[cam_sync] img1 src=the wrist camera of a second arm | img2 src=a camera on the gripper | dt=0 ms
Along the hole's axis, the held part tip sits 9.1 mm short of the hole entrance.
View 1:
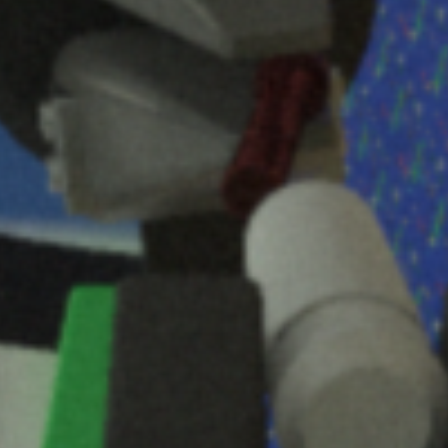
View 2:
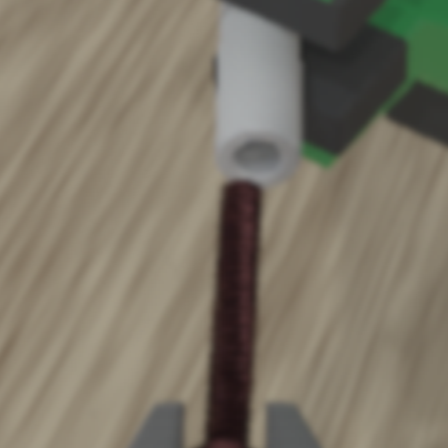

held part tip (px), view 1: [250, 192]
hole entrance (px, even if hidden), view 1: [313, 245]
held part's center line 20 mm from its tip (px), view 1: [277, 122]
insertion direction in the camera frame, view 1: [0.09, 0.39, -0.92]
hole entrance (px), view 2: [258, 160]
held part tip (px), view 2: [242, 189]
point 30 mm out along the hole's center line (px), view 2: [255, 360]
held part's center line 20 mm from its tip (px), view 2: [232, 348]
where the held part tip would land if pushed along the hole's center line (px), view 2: [243, 134]
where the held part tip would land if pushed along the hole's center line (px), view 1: [257, 227]
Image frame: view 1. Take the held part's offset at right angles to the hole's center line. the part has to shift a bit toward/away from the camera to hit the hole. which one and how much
away, 2.4 mm
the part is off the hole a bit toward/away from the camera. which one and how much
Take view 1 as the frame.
toward, 2.4 mm
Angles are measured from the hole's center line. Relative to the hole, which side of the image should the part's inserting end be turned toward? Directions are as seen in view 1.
Right
